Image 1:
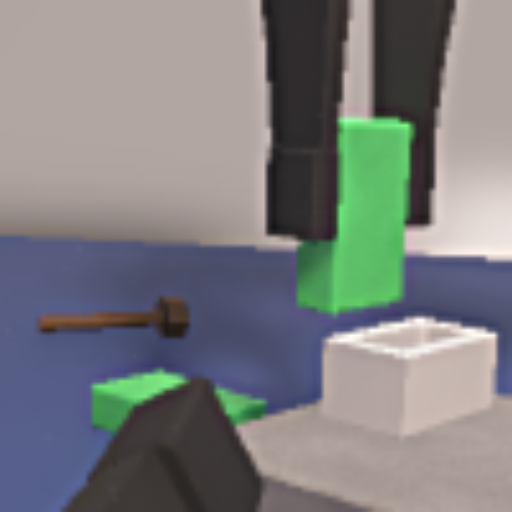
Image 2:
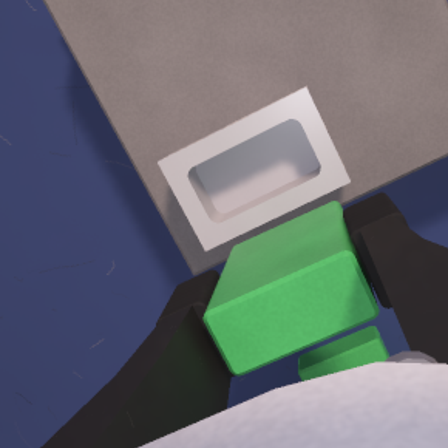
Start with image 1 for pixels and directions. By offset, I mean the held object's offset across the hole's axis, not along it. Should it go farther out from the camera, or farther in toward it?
Farther in toward the camera, 11.8 mm.

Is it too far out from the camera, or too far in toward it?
Too far out from the camera, 11.8 mm.

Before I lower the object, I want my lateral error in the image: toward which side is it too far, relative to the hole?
The left.

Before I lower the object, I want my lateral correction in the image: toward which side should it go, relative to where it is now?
The right.

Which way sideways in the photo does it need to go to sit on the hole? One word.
right
